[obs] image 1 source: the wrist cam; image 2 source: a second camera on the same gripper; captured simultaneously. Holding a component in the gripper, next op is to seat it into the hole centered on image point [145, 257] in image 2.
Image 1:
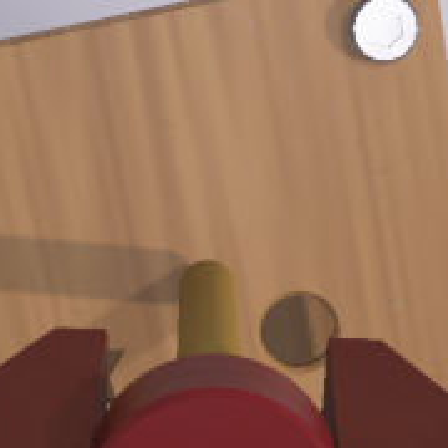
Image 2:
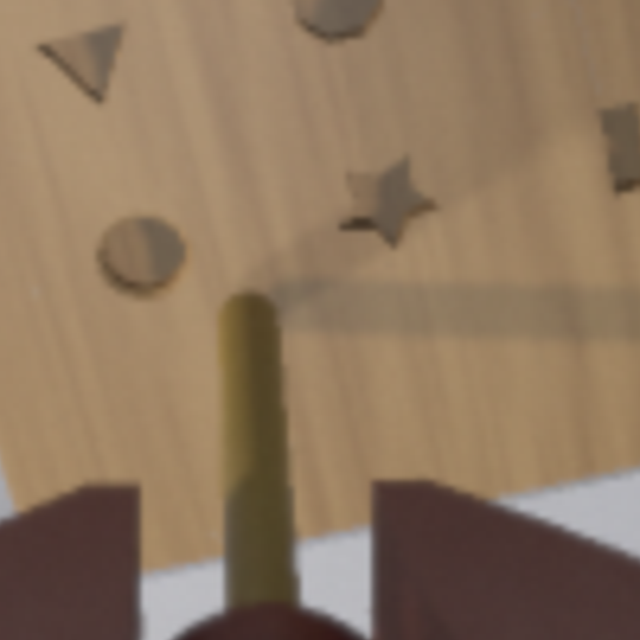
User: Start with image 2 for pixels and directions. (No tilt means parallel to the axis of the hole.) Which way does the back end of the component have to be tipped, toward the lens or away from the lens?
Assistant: Away from the lens
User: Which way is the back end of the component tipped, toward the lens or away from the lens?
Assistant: Toward the lens
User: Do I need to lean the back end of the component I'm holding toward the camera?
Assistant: No.
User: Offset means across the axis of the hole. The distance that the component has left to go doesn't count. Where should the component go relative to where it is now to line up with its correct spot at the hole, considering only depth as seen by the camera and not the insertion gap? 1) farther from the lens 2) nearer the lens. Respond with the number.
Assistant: 2
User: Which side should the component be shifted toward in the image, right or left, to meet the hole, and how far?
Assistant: Left, 9.2 mm
